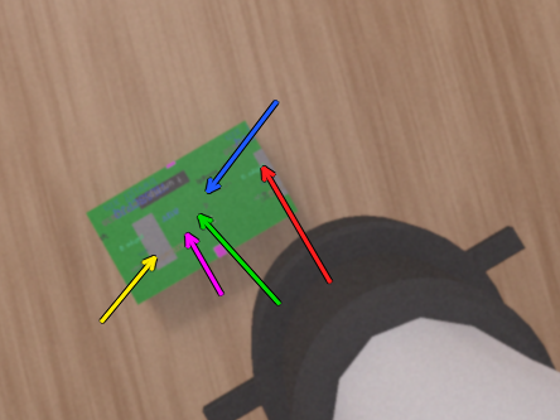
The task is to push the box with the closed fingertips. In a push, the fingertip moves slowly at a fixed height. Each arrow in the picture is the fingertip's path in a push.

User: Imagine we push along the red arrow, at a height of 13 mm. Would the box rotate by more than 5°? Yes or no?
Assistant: Yes
